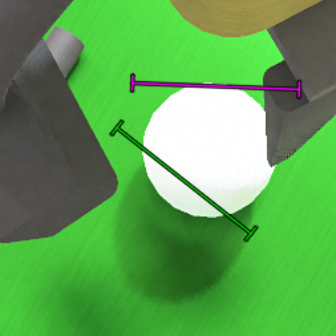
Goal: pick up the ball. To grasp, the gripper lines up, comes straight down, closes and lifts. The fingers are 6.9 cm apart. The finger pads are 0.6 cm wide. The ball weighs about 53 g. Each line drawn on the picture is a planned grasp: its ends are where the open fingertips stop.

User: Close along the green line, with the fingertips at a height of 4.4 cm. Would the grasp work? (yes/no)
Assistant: no
